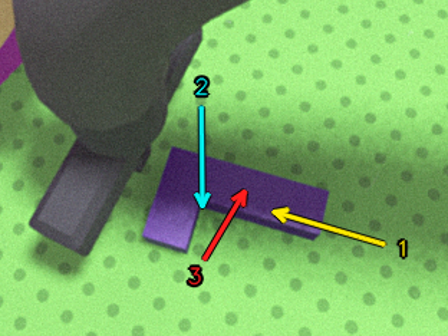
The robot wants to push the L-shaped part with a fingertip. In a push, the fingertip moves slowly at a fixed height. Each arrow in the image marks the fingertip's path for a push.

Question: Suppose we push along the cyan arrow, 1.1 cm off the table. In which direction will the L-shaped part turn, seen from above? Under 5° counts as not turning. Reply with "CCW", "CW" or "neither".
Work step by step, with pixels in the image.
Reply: The push goes from [201, 107] to [202, 206].
In the image, it goes mostly down.
The center of mass is at [226, 199].
The push's line passes left of the center of mass.
Pushing down, left of the center of mass, turns it counterclockwise.
Answer: CCW
